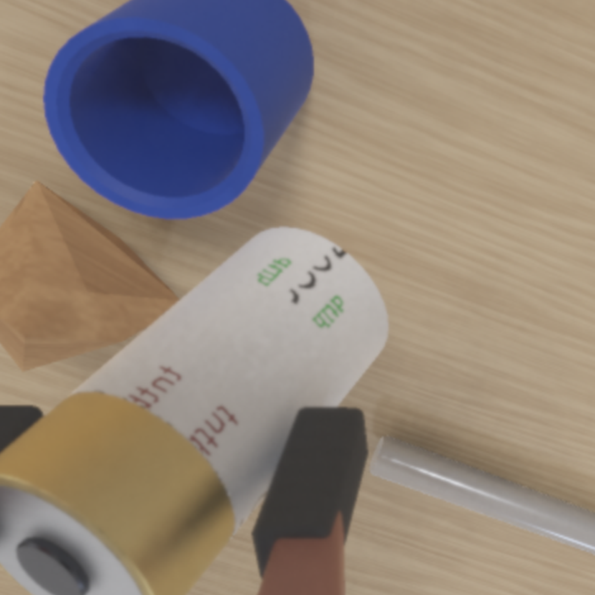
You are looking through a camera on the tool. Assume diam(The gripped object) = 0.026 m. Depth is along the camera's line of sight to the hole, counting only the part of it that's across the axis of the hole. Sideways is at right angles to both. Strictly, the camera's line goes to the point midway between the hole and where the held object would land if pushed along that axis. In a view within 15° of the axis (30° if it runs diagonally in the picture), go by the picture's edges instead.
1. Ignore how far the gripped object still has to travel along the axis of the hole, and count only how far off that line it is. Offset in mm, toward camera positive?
-5 mm

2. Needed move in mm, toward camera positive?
5 mm

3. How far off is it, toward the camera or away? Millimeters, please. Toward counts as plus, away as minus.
-5 mm

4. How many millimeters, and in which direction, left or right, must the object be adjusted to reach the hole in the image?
34 mm, left

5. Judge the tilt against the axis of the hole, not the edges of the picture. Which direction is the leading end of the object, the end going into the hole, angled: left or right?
right

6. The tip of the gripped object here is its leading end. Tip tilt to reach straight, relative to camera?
16° away from the camera.

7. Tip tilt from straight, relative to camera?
16° toward the camera.

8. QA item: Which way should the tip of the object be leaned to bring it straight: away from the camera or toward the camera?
The tip should be leaned 16° away from the camera.
